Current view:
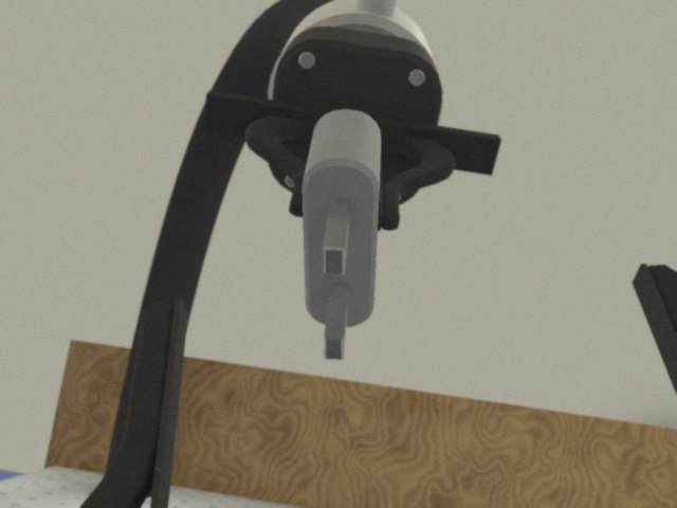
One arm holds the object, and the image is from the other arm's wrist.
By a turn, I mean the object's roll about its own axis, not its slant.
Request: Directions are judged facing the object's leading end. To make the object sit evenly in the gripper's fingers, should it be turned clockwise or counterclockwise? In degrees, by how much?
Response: clockwise, 7 degrees

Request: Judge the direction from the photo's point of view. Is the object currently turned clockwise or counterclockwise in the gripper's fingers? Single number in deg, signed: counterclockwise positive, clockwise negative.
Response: 7

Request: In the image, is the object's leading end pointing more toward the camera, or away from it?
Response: toward

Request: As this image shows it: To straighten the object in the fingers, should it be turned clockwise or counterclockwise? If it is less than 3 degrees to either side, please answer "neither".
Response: clockwise

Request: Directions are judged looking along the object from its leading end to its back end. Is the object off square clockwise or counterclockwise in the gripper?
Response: counterclockwise
